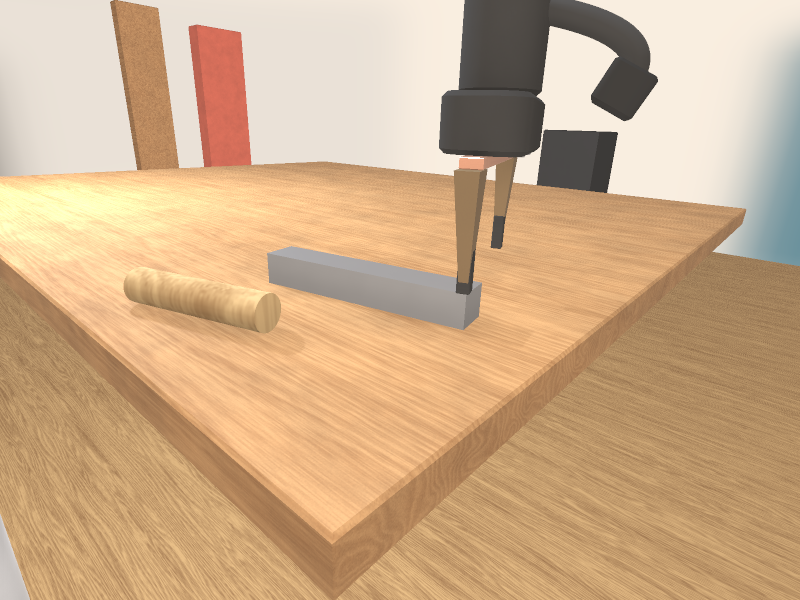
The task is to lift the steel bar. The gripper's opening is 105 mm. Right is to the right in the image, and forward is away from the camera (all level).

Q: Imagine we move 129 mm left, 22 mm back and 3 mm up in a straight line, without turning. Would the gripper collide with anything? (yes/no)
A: no
